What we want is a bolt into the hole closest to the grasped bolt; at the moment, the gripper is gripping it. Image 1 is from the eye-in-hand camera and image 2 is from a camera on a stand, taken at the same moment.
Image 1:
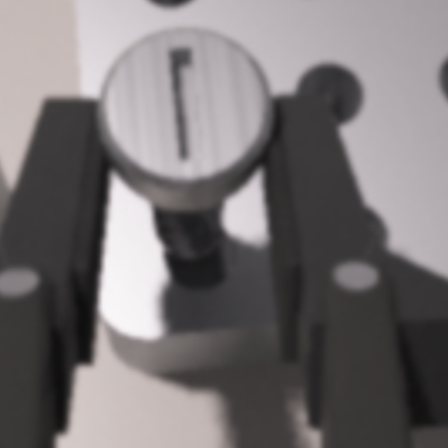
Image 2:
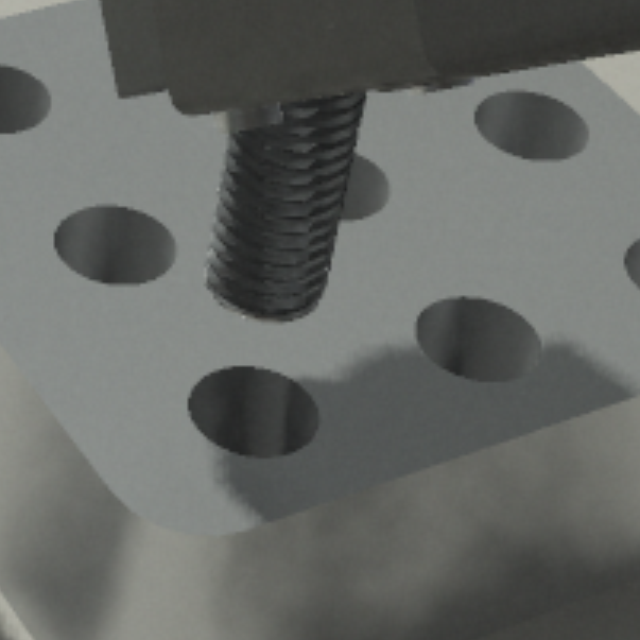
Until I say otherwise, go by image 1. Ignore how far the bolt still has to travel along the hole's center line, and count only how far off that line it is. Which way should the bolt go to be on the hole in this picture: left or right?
right

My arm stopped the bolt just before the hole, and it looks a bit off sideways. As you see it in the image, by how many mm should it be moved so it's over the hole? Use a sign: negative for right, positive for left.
-1.9 mm

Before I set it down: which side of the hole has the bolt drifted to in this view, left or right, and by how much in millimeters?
Left, 1.9 millimeters
